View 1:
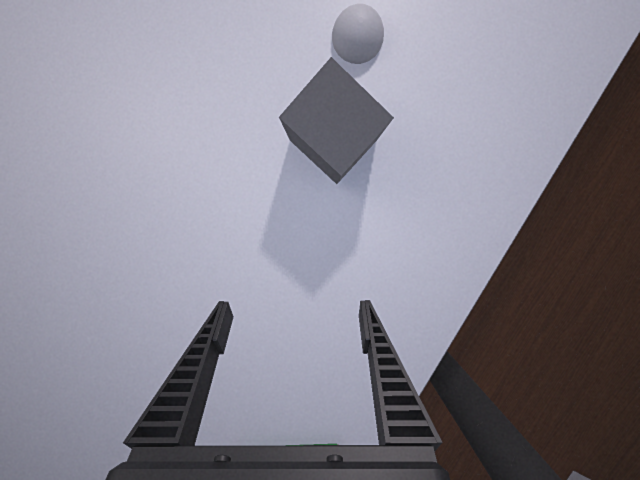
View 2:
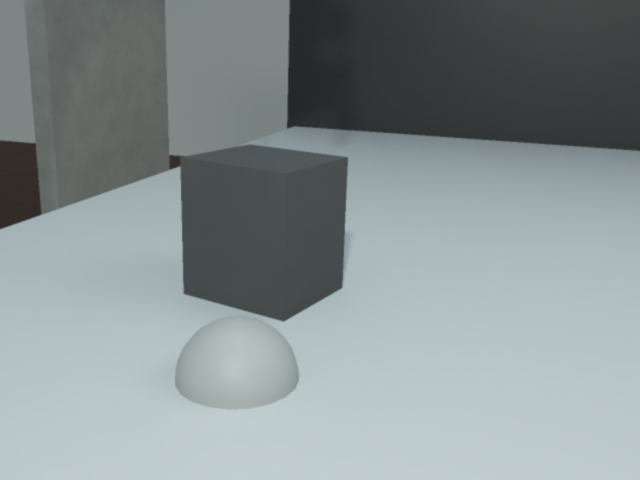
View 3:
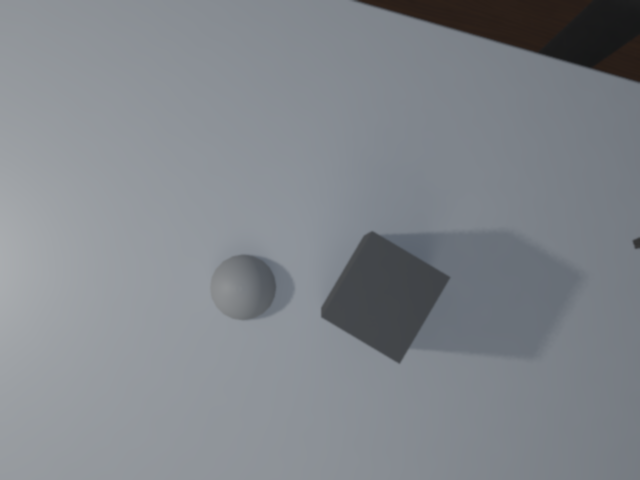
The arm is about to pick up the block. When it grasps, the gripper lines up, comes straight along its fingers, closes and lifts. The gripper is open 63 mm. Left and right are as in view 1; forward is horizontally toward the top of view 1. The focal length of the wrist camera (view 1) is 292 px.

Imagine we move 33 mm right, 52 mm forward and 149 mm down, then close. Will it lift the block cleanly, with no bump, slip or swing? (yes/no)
no
